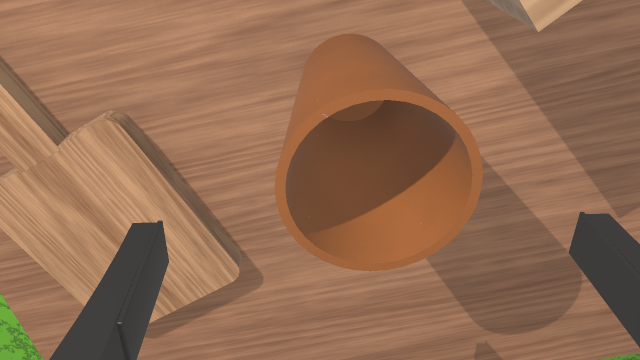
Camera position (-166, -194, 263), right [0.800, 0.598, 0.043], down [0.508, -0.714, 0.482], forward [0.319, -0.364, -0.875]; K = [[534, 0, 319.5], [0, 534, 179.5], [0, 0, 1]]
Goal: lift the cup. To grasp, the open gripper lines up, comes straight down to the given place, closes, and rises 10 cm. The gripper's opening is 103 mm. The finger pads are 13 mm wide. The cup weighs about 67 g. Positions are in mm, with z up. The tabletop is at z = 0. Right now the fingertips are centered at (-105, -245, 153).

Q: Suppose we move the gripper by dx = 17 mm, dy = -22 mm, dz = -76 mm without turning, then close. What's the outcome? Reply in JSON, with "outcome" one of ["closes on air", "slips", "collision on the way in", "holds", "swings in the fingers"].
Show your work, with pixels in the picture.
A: Open fingertips: (217, 187) and (473, 183)
Their height above the table: 77 mm
Way in: clear.
The fingers overlap it by 34 mm from their tips.
Width at the pads: 61 mm
Once gripped, the pads press on it about 20° from head-on.
Weight: about 67 g
Center of mass: (360, 122), 18 mm horizontally from the middle of where it's gripped
The pads can hold that.
Answer: {"outcome": "holds"}

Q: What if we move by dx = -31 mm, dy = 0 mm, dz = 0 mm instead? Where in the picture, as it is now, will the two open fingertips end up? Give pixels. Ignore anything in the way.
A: (47, 178) and (490, 171)

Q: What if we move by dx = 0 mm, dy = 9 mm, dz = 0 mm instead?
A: (183, 215) and (600, 207)
